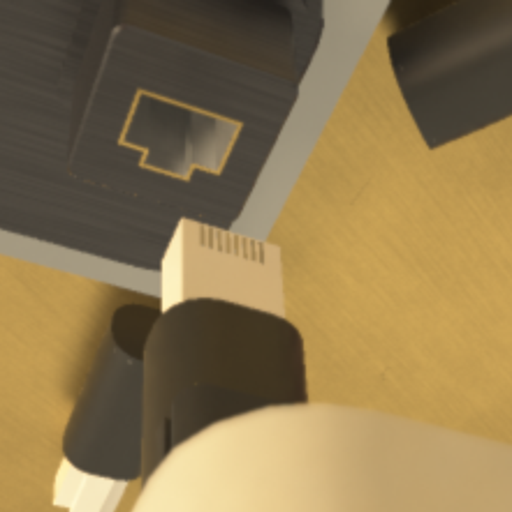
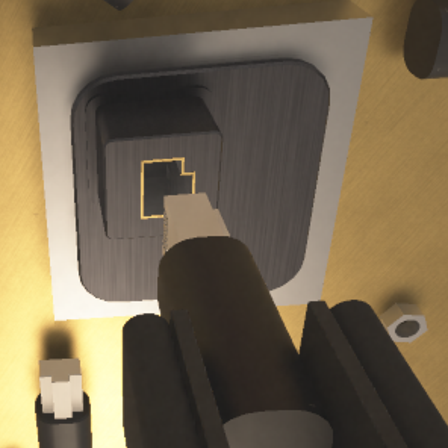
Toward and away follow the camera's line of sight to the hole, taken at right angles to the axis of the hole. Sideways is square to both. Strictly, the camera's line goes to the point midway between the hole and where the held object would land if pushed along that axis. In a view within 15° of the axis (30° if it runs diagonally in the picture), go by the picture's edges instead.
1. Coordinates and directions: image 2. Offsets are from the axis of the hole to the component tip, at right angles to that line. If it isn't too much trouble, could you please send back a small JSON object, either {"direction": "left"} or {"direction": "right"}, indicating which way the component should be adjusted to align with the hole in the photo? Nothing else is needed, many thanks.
{"direction": "left"}
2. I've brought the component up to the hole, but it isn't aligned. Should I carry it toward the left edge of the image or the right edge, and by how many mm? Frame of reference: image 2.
The left edge, 2 mm
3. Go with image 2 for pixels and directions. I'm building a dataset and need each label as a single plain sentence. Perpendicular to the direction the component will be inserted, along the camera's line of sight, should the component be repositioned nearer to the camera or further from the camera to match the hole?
It should be repositioned further from the camera.
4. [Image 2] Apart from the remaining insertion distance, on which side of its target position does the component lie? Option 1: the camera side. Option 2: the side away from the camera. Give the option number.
1
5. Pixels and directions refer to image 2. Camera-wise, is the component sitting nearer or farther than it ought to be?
nearer
